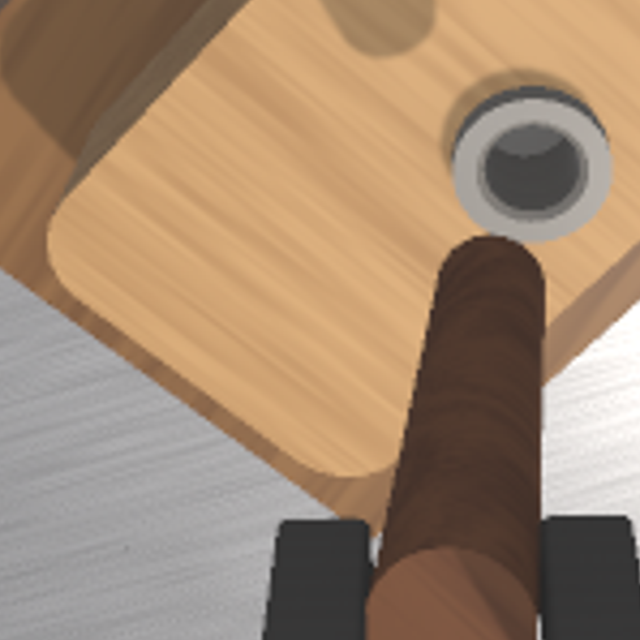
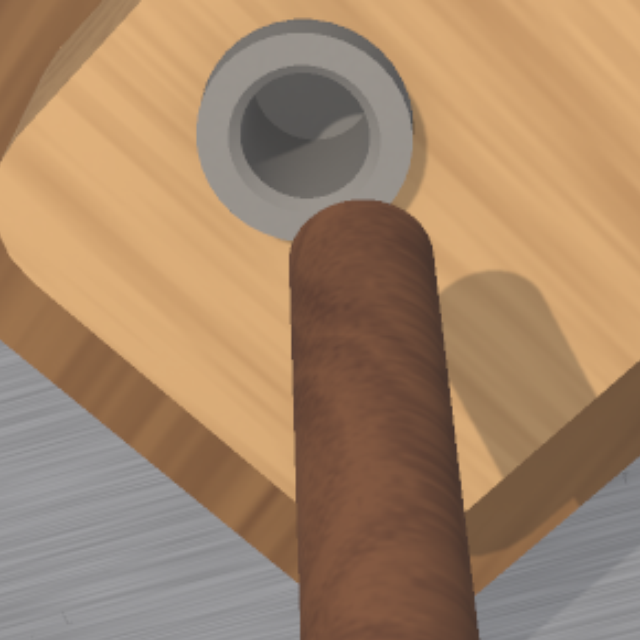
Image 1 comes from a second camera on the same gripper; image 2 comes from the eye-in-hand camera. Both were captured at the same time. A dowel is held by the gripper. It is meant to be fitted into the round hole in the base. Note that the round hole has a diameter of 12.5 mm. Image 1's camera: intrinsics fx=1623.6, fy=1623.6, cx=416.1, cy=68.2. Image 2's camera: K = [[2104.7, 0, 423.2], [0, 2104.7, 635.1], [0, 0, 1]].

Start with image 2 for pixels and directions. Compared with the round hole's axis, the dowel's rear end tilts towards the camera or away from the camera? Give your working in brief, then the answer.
If it were straight, the dowel would be seen about 23° from end-on
It's seen about 34° from end-on
Its rear end leans 34 - 23 = 11° away from the camera, so its leading end points towards the camera
So: Away
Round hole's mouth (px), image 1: (532, 172)
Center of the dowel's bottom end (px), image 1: (491, 286)
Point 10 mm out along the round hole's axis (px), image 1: (537, 208)
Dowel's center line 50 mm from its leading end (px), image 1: (466, 490)
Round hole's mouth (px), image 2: (304, 140)
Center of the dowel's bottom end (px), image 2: (361, 262)
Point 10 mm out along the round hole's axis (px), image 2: (298, 178)
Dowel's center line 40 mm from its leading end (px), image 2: (385, 582)
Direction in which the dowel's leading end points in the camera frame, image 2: [-0.06, -0.69, 0.72]
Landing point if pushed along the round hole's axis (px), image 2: (370, 143)
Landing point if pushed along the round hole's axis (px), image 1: (483, 172)
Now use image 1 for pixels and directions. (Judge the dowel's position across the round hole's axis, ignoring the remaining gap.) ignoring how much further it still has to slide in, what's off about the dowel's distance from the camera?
it's too close
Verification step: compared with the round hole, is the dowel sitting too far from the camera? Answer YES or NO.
NO
